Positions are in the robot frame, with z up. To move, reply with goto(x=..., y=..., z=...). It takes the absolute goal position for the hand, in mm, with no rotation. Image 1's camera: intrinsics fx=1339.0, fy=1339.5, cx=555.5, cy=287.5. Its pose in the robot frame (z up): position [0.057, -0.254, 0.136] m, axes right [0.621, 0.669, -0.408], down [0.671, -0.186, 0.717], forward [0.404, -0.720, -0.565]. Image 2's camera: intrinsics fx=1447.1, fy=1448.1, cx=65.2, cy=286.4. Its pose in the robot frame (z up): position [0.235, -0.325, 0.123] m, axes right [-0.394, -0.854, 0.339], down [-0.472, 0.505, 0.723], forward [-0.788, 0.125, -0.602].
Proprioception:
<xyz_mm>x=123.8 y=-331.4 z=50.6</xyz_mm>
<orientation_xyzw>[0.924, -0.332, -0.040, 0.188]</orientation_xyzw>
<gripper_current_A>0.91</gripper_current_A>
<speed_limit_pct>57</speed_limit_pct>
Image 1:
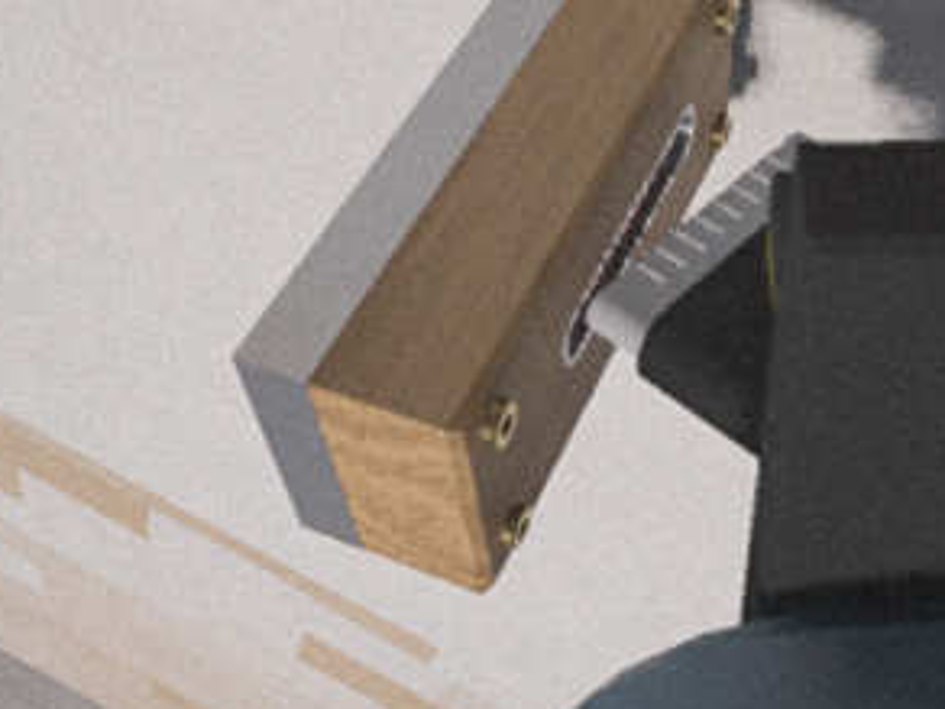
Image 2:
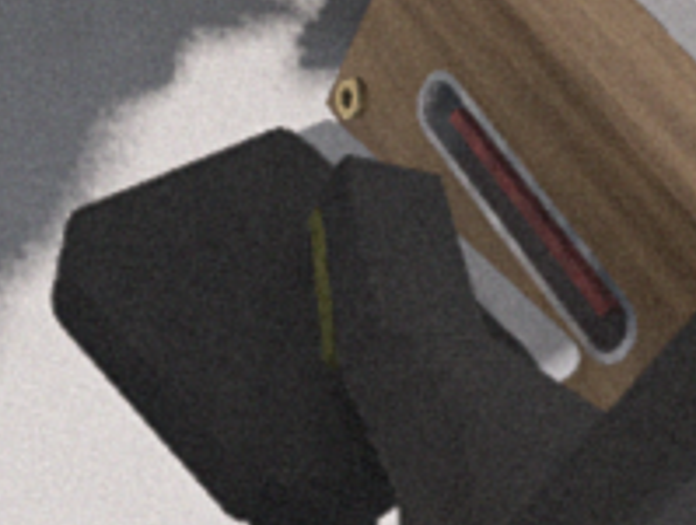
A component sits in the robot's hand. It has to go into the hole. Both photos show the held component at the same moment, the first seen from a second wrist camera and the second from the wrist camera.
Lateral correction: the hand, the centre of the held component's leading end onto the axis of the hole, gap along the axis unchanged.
goto(x=126.6, y=-333.7, z=50.5)
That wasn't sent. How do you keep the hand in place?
goto(x=123.8, y=-331.4, z=50.6)
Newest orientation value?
[0.924, -0.332, -0.040, 0.188]
